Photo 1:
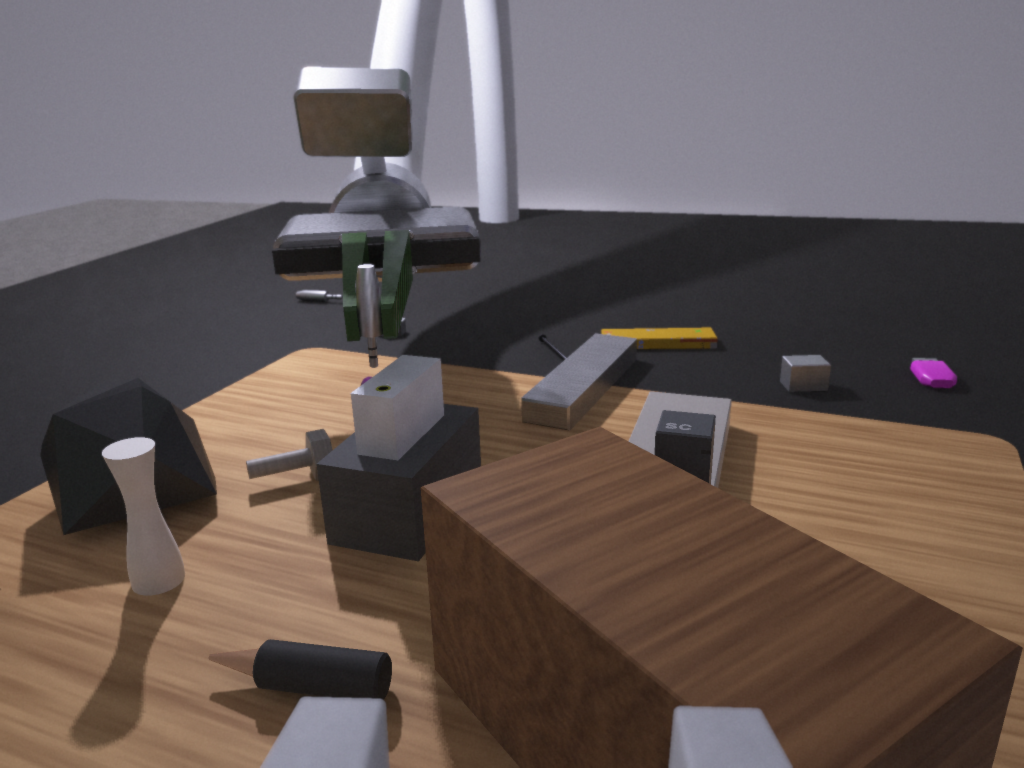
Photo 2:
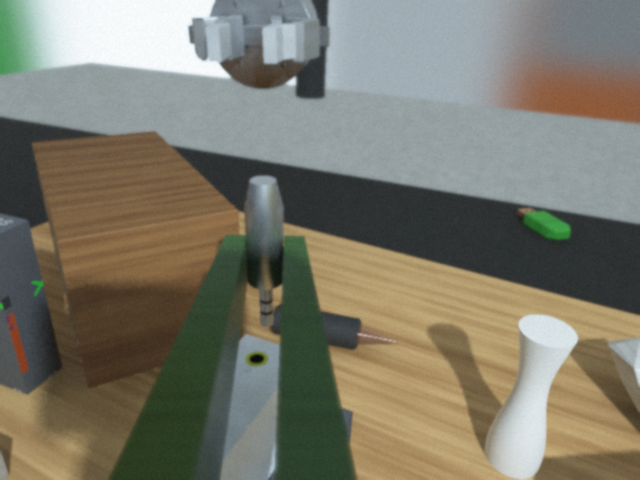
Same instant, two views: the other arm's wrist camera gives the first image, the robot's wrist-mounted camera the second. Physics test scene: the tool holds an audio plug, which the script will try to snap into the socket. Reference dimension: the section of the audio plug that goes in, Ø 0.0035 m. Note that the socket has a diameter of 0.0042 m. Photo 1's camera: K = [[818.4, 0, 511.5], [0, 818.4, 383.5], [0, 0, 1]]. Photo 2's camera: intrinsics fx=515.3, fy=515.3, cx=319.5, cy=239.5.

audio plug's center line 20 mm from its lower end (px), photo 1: [370, 319]

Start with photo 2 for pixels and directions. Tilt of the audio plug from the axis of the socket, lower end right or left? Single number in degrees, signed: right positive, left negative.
1

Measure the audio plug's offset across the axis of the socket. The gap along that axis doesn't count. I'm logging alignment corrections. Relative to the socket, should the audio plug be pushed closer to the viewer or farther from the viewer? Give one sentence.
It should be pushed closer to the viewer.

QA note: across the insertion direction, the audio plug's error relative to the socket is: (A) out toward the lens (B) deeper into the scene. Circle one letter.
B
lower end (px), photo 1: [374, 366]
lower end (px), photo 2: [266, 324]
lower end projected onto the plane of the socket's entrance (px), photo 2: [267, 354]
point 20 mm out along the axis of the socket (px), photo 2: [255, 297]
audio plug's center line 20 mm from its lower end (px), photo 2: [265, 259]
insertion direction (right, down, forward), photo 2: [-0.04, 0.89, 0.44]
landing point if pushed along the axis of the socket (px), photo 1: [376, 390]

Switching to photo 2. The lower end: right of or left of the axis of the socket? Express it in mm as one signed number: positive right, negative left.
2.9

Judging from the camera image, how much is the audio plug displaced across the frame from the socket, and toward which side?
2.9 mm toward the right
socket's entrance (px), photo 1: [383, 388]
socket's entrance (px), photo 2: [256, 358]
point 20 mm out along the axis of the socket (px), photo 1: [378, 342]
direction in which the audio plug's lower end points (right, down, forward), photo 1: [0.01, 0.93, 0.37]
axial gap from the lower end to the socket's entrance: 10.3 mm

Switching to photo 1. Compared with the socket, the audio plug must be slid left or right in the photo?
Right

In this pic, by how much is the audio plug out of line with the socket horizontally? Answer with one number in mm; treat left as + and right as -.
+2.9 mm
